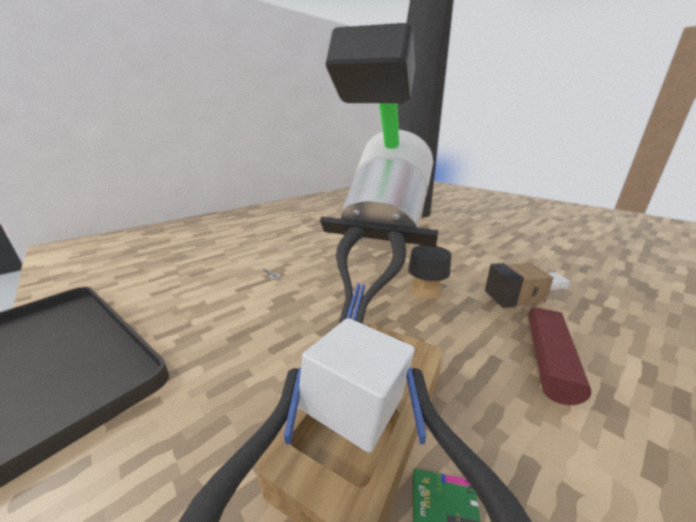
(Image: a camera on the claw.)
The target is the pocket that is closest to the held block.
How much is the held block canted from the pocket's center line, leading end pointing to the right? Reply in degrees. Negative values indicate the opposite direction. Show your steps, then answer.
Leading end at (352, 400)
30 mm back along its center line: (361, 351)
If it were straight, that would be at (352, 355)
The difference has a component of 9.5 px to the right
At about 2.16 px/mm, that's 9.5 / 2.16 = 4.4 mm
Its tail end leans asin(4.4 / 30) = 8° that way, so its leading end points to the left
=> -8
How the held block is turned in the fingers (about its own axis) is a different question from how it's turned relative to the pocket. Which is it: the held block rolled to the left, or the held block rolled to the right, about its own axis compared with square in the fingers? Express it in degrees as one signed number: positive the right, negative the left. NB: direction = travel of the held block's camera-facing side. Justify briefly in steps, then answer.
Across its leading end, its midline runs from (321, 383) to (387, 420)
Square in the fingers, that would run from (314, 396) to (390, 405)
So it's rolled about 29° to the left
=> -29
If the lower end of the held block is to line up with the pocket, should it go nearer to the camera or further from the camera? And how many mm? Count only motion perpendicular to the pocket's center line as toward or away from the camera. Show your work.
Leading end at (352, 400), pocket at (346, 425)
Gap along the axis ≈ 22.1 mm
Pushed straight in, it lands at (352, 429)
Its miss has a component of 4.4 px nearer to the camera
Scale that way ≈ 1.77 px/mm
Offset = 4.4 / 1.77 = 2.5 mm
=> 2.5 mm further
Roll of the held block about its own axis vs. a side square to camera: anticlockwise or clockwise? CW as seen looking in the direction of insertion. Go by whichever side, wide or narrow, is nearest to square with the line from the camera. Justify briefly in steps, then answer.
Across its leading end, its midline runs from (321, 383) to (387, 420)
Square to the camera, that would run from (315, 392) to (390, 409)
So it's rolled about 22° clockwise
=> Clockwise
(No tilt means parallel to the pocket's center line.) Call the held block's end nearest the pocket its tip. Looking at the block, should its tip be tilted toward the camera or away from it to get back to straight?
away
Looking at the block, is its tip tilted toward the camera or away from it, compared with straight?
toward
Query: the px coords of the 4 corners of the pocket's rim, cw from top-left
(333, 379), (401, 410), (365, 492), (285, 442)
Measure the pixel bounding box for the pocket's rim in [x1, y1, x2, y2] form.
[285, 379, 401, 492]
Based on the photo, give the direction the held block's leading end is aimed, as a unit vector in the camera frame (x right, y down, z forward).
[-0.14, 0.93, 0.34]
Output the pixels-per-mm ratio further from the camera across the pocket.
1.7
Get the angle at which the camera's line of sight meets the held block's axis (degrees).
44
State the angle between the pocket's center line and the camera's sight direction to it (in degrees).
35
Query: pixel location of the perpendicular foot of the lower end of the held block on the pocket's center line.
(345, 396)
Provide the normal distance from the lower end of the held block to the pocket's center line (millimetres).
4.2
